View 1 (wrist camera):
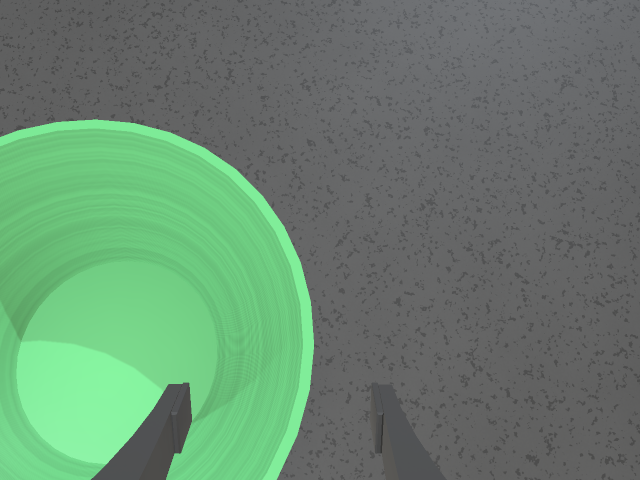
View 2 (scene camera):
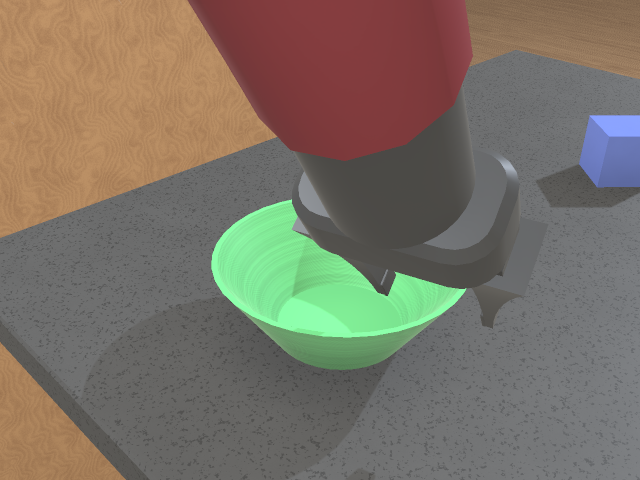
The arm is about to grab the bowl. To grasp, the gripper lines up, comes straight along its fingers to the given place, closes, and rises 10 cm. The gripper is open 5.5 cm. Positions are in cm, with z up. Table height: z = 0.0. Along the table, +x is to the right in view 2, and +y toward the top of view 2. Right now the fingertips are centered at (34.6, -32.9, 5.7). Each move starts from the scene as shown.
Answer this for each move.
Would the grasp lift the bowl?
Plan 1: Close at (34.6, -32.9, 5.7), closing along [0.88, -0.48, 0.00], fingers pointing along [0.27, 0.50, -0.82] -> No.
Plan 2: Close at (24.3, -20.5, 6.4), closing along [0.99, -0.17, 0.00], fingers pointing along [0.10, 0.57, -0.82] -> No.
